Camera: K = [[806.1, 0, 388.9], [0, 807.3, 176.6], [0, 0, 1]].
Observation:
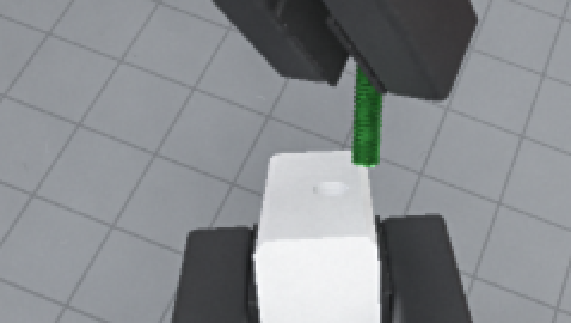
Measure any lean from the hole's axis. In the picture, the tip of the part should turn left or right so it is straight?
right
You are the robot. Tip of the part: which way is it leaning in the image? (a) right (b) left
b
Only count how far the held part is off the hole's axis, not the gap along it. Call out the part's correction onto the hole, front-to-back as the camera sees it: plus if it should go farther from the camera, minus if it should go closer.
-7.0 mm
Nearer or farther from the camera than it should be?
farther
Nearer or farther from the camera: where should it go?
nearer
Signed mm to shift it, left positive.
7.1 mm
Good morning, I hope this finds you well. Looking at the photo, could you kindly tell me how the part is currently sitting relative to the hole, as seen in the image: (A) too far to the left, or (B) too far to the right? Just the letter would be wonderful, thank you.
B
